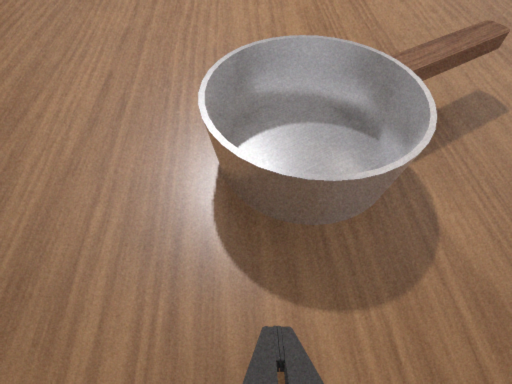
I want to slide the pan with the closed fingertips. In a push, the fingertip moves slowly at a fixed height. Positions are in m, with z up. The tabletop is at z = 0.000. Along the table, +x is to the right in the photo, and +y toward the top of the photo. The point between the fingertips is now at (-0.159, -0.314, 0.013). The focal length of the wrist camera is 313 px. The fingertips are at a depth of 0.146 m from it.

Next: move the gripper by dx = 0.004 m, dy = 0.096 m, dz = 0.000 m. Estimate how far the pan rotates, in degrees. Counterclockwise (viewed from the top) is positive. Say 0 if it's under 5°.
-8

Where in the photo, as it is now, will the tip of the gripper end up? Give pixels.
(276, 175)

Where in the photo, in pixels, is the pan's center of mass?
(316, 129)

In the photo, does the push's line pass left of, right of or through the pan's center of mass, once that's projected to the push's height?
Left of it

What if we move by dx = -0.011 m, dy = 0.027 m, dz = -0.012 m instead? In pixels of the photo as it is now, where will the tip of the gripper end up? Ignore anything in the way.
(254, 283)
